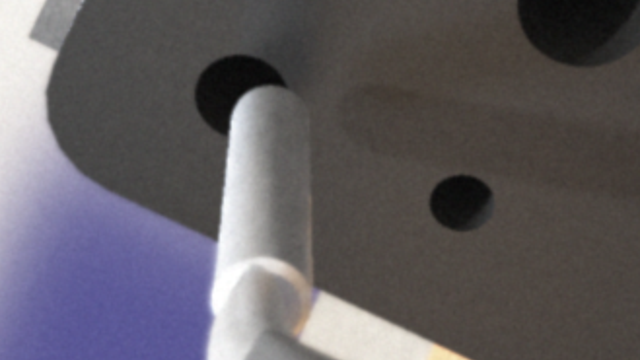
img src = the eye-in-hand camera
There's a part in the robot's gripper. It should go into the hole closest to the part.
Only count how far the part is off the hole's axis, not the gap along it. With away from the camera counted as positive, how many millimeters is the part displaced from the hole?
-0.9 mm
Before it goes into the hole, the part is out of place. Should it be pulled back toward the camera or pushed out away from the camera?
Pushed out
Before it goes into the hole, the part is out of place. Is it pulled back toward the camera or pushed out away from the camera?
Pulled back
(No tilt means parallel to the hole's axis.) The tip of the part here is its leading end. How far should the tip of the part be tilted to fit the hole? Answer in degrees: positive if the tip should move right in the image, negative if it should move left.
+3°
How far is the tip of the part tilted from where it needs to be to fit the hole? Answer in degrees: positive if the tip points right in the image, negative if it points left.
-3°
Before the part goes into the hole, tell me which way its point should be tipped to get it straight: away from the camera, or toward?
Toward
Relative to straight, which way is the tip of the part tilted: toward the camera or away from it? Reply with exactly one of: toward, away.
away
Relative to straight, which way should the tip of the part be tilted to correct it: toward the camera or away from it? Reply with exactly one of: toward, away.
toward
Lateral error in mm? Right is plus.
2.5 mm
